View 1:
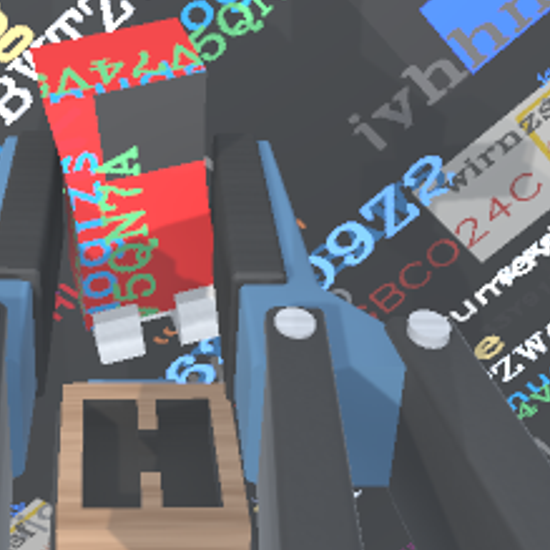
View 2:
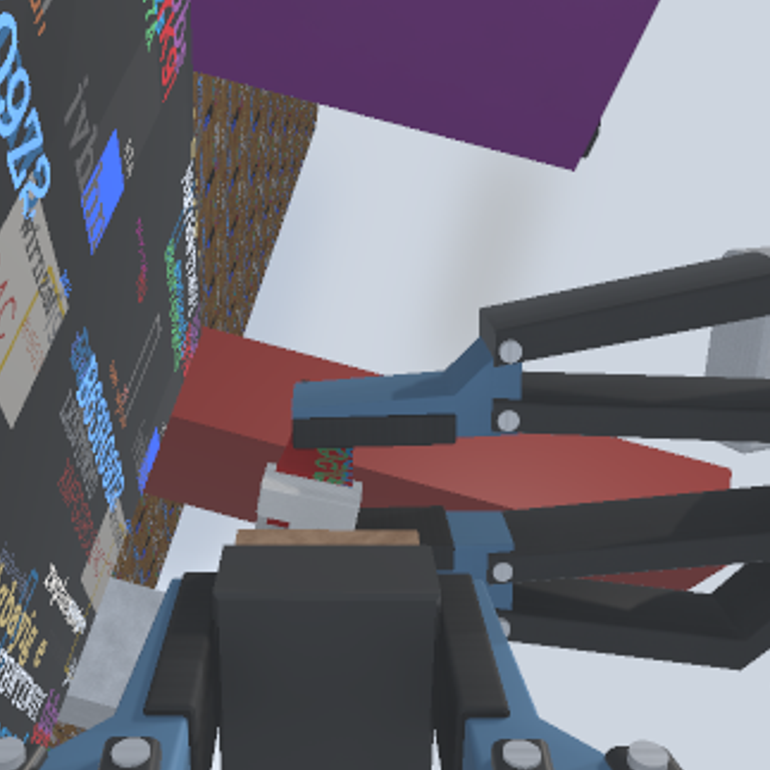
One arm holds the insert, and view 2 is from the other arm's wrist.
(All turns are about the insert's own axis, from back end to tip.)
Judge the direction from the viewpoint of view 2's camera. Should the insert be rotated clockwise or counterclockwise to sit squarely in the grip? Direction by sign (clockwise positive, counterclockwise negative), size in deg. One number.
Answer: -13
